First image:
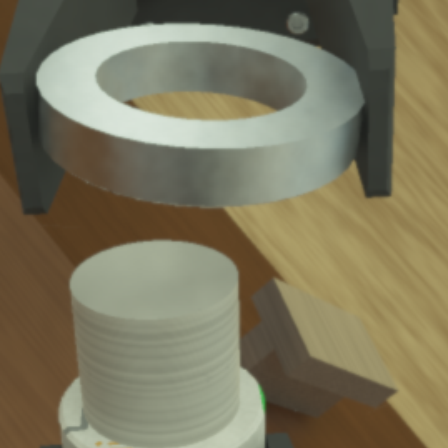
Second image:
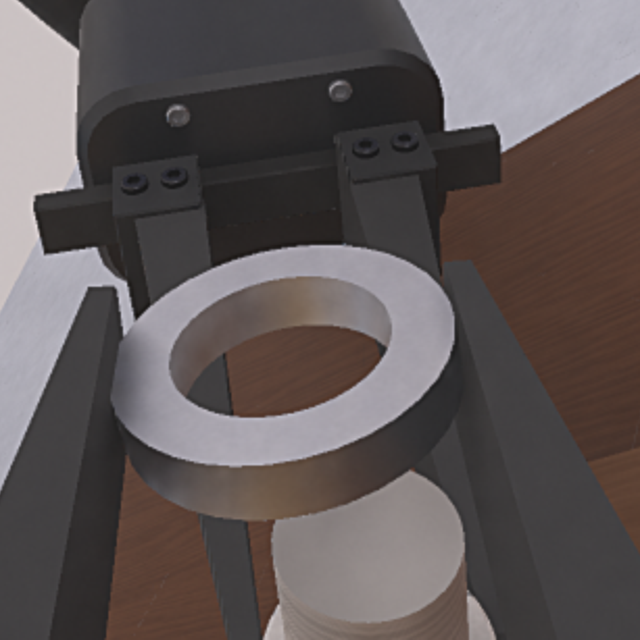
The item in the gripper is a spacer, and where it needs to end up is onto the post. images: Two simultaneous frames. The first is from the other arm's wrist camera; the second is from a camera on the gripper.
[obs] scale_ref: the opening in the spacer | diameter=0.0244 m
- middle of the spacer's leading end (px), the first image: (197, 131)
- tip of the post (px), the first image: (154, 277)
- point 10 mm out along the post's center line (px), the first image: (149, 207)
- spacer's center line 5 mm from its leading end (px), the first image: (200, 91)
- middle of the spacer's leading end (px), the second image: (291, 392)
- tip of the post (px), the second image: (366, 536)
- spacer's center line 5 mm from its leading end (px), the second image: (282, 354)
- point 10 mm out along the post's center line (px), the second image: (360, 473)
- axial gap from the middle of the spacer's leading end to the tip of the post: 2.07 cm
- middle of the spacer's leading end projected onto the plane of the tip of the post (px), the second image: (309, 527)
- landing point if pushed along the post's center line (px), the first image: (203, 284)

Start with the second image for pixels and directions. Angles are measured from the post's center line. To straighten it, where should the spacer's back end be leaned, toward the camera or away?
It should be leaned toward the camera.

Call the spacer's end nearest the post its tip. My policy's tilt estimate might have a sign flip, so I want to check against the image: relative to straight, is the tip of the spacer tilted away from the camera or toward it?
The tip is tilted toward the camera.

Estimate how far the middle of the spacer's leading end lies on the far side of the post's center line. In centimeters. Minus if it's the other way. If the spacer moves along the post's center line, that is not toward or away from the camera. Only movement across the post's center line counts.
0.22

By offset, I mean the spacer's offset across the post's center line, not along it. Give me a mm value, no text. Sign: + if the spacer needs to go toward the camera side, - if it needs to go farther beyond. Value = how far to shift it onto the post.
2.2

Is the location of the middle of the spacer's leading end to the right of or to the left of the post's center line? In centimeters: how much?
left, 0.65 cm

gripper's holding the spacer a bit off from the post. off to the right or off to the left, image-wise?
to the left

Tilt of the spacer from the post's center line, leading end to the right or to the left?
right

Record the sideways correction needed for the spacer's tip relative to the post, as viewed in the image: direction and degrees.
Left, 5°

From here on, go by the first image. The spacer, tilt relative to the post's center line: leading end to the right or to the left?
left

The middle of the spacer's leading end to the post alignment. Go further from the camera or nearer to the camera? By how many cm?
further, 0.27 cm

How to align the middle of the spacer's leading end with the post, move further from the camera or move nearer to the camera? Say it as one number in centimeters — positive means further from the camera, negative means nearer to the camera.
0.27
